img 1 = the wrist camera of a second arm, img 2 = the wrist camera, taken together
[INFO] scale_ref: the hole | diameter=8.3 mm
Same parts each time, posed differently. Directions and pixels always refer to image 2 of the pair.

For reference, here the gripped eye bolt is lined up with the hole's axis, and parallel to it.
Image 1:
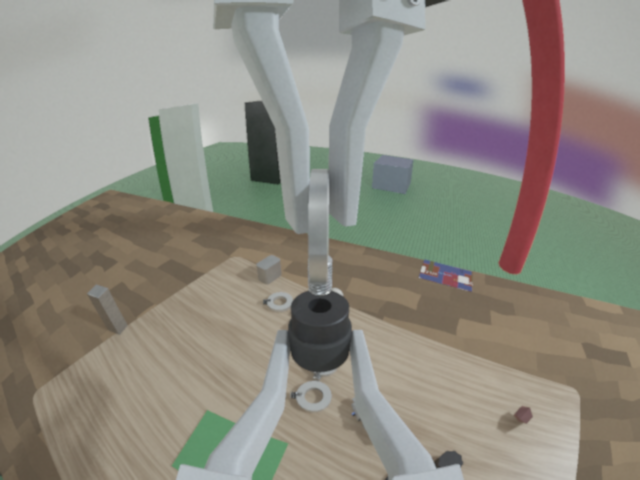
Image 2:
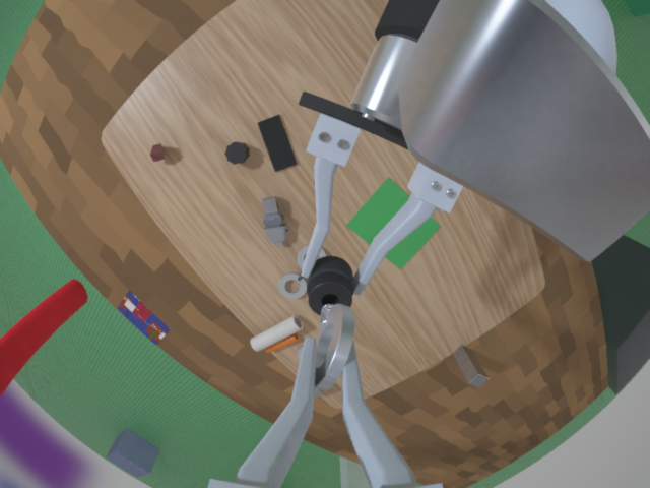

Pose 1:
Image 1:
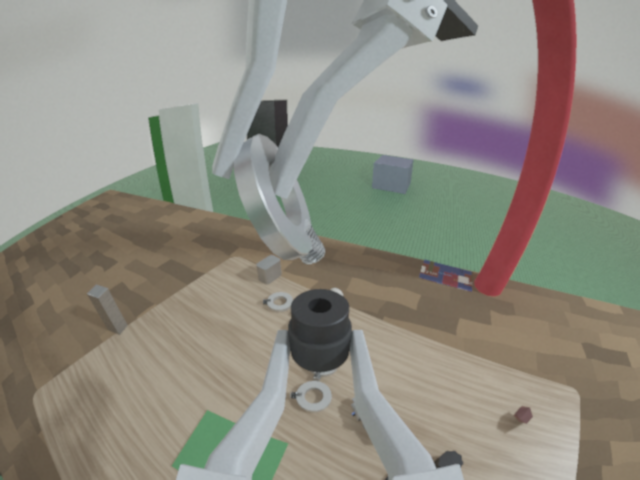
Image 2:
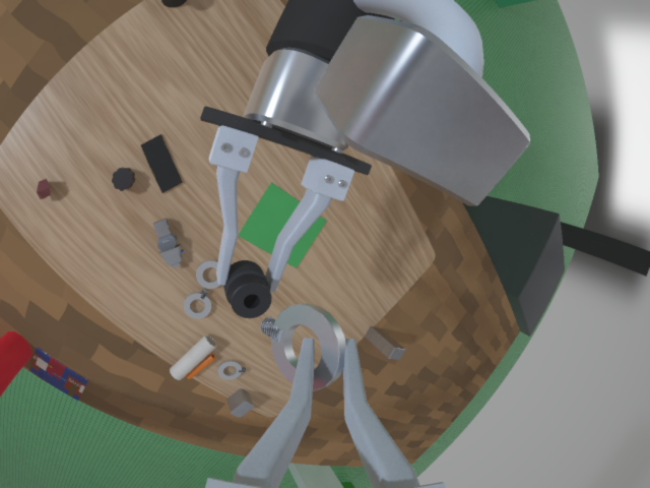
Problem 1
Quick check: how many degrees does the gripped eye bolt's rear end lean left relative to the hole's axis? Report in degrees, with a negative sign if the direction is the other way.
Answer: -26

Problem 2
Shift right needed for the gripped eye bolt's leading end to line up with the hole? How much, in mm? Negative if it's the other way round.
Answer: -2.4
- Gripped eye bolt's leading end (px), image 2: (266, 324)

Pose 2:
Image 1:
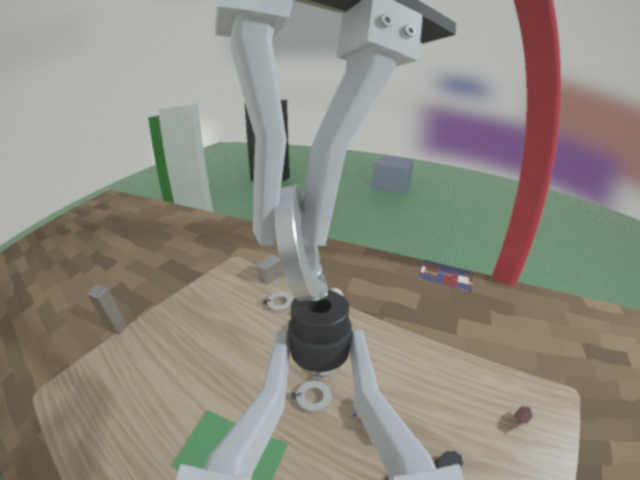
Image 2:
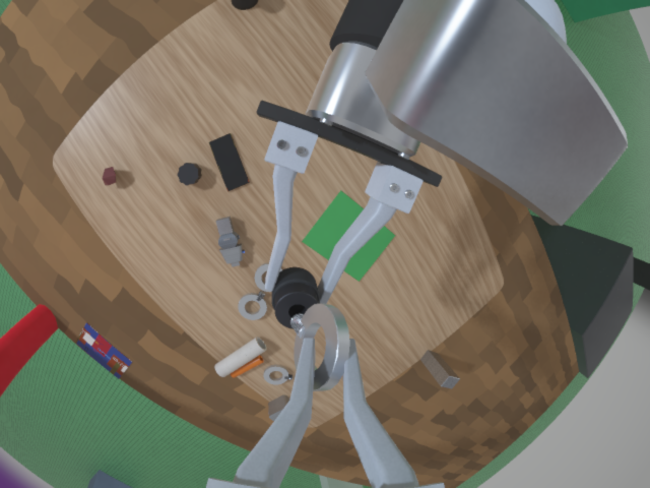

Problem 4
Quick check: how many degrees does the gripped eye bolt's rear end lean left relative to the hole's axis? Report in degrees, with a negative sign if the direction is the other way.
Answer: -16

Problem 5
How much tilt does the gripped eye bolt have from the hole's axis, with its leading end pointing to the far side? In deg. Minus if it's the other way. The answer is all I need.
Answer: +5
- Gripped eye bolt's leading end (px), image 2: (298, 321)

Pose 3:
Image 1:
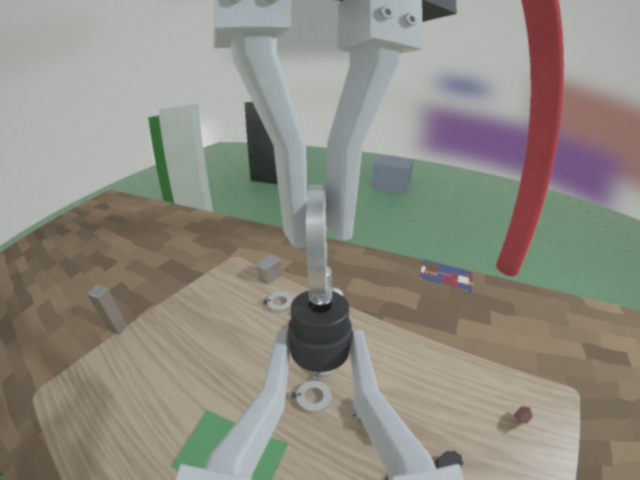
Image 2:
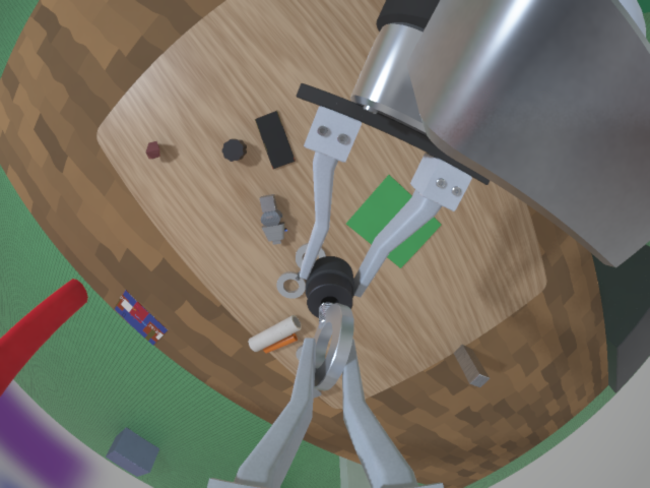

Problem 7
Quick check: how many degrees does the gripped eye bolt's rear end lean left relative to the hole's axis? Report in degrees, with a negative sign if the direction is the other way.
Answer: -1

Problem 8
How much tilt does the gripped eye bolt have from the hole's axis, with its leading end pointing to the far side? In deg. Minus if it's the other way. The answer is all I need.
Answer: -2

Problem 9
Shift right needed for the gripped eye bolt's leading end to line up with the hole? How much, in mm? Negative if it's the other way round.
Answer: +0.9
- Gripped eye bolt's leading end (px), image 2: (327, 308)
